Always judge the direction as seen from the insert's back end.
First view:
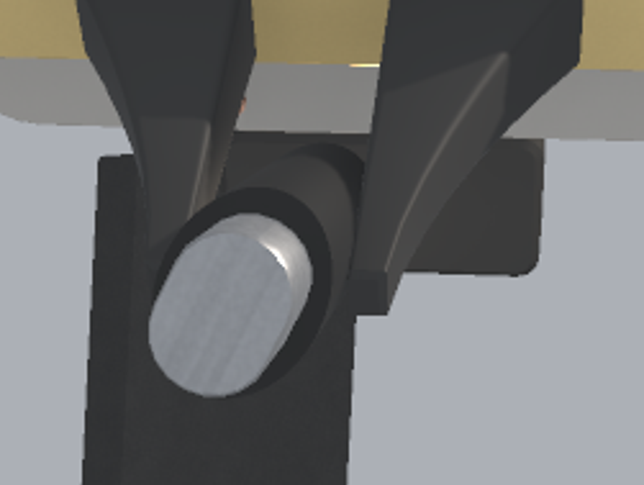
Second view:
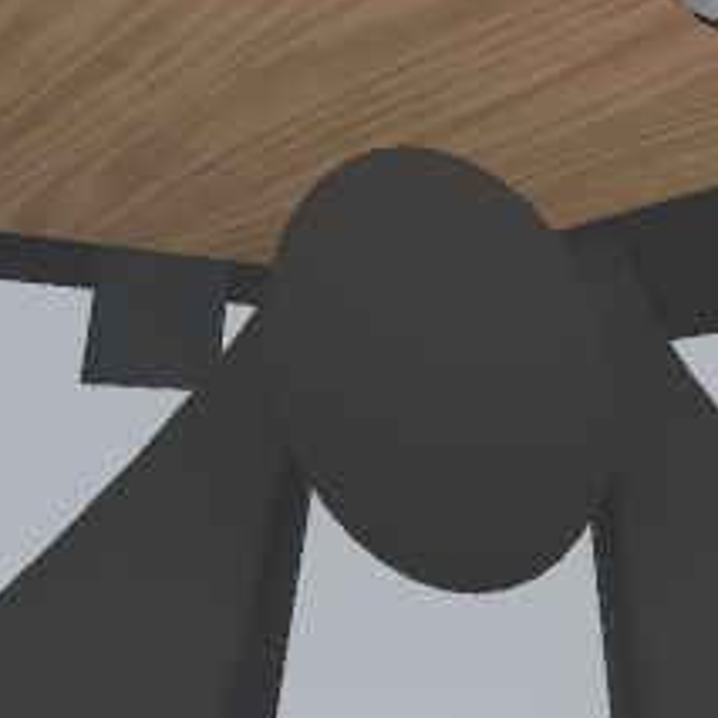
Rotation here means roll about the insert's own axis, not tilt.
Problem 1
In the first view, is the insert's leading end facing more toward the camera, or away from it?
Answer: Toward
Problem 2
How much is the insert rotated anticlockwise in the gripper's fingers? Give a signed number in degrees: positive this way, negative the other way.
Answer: +25.6
